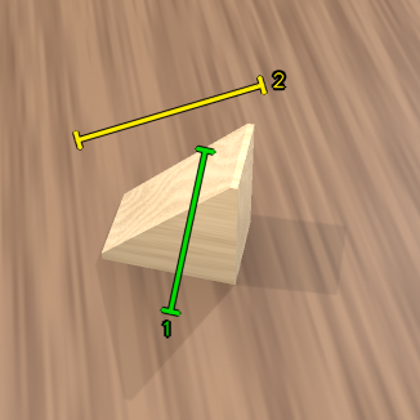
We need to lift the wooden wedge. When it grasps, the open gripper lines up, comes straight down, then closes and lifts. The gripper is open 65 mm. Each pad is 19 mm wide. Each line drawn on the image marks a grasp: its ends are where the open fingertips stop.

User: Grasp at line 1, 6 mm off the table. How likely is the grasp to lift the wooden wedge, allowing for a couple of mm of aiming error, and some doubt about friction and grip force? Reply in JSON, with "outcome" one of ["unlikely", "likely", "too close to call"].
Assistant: {"outcome": "likely"}
